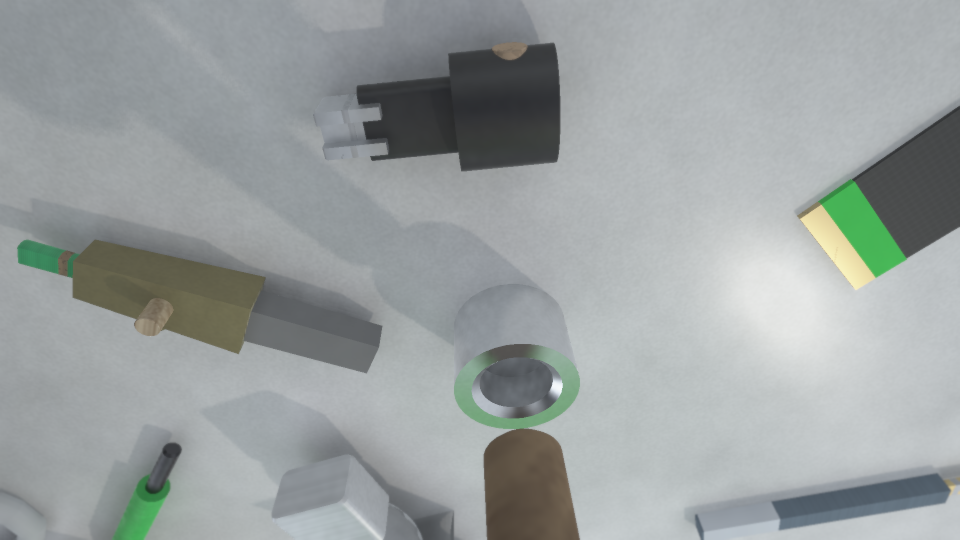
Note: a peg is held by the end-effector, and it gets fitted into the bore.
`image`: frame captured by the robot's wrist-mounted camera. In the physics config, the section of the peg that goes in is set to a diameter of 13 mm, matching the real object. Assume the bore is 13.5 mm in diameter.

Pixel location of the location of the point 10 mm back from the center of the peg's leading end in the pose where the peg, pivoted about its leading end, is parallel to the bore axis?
(528, 505)
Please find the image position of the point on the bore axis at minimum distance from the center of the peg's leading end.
(523, 439)
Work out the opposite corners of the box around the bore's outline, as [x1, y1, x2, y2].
[479, 363, 554, 413]
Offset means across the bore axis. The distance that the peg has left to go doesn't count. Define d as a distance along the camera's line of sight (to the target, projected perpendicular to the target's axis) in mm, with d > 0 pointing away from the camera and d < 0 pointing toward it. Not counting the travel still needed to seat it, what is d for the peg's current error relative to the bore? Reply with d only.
2.4
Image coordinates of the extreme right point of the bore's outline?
(554, 385)
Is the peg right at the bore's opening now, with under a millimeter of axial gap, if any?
no
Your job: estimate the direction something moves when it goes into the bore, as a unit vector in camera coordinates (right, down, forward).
[-0.04, -0.59, 0.81]
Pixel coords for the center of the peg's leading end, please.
(521, 449)
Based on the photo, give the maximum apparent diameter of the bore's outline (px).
74
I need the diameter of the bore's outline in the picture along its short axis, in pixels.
49
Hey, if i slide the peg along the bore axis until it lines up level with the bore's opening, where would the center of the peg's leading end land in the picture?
(515, 398)
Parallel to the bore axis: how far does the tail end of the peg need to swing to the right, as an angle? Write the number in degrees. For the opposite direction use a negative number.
0.1
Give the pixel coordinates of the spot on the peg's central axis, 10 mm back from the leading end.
(528, 502)
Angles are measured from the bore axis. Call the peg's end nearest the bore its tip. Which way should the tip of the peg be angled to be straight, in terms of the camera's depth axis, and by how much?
Toward the camera, 4.8°
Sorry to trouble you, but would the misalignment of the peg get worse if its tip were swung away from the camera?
Yes
